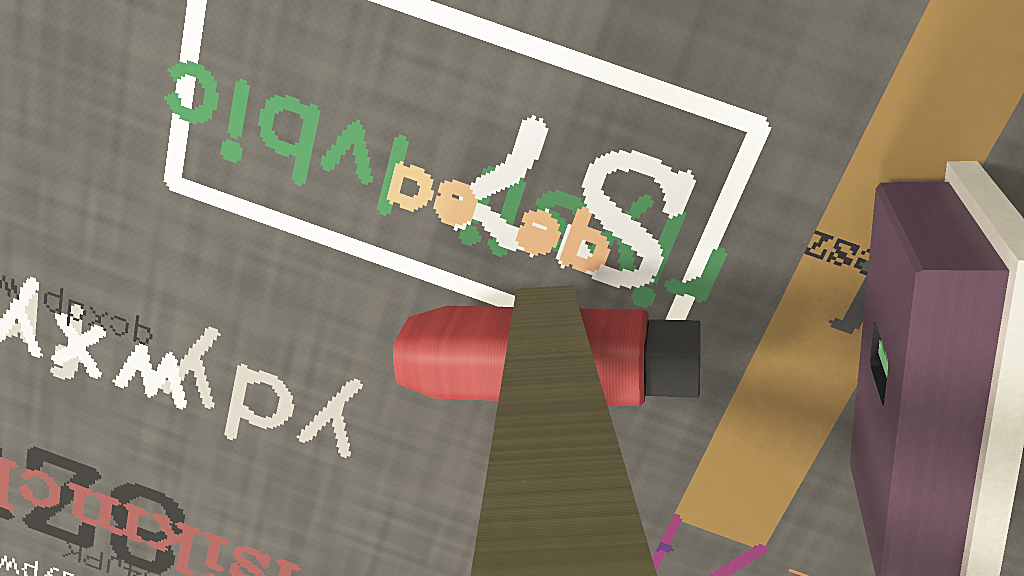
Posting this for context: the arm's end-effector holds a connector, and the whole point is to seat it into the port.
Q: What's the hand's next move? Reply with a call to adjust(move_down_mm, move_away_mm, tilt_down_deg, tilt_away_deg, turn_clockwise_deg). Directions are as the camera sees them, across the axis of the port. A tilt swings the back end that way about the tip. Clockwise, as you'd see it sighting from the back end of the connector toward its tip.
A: adjust(0.0, 0.0, 0, 0, 0)

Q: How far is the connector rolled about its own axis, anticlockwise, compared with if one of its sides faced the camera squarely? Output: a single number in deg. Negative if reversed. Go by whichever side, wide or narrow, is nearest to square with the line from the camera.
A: -30
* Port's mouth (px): (878,362)
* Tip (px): (700,358)
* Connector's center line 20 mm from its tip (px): (568,354)
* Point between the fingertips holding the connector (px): (547,339)
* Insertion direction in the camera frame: [0.98, 0.01, -0.19]
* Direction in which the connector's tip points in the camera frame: [0.98, 0.02, -0.19]

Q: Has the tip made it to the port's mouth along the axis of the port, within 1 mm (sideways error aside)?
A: No
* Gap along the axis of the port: 25.5 mm
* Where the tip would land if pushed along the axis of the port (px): (878,362)
